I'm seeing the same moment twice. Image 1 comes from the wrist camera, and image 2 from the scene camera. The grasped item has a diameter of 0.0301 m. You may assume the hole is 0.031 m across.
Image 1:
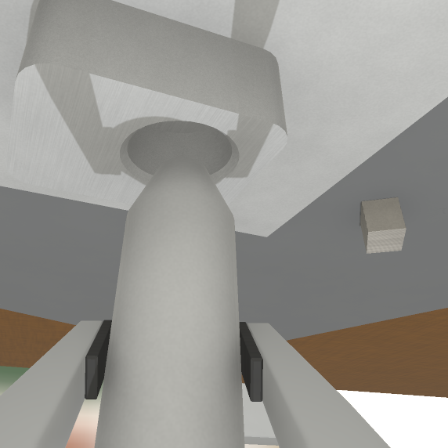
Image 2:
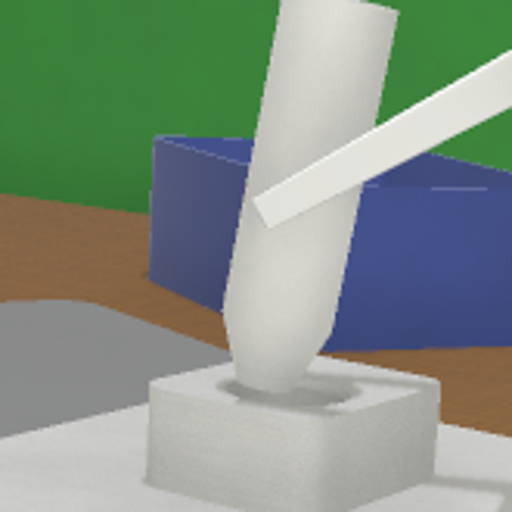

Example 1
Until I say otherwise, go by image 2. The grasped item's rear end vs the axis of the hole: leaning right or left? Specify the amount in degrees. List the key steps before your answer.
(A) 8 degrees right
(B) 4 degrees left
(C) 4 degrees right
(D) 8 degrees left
Leading end at (264, 384)
50 mm back along its center line: (300, 204)
If it were straight, that would be at (274, 200)
The difference has a component of 26.3 px right
At about 3.77 px/mm, that's 26.3 / 3.77 = 7.0 mm
Its rear end leans asin(7.0 / 50) = 8° that way, so its leading end points left
Final answer: A
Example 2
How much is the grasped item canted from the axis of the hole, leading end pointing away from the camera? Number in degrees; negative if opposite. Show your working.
If it were straight, the grasped item would be seen about 78° from end-on
It's seen about 77° from end-on
Its rear end leans 78 - 77 = 1° towards the camera, so its leading end points away from the camera
Final answer: 1
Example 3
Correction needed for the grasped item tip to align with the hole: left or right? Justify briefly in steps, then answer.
Leading end at (264, 384), hole at (288, 391)
Gap along the axis ≈ 1.2 mm
Pushed straight in, it lands at (264, 389)
Its miss has a component of 25.0 px left
Scale that way ≈ 3.66 px/mm
Offset = 25.0 / 3.66 = 6.8 mm
Final answer: Right
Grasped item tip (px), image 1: (182, 174)
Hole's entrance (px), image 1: (179, 158)
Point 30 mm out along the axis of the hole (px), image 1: (176, 254)
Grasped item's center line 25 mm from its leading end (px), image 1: (179, 244)
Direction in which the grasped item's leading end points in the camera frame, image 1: [0.04, -0.75, 0.66]
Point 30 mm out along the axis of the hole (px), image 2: (295, 281)
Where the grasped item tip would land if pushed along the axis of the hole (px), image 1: (182, 170)
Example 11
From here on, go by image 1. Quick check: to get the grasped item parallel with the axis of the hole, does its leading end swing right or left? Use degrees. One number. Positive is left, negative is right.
1
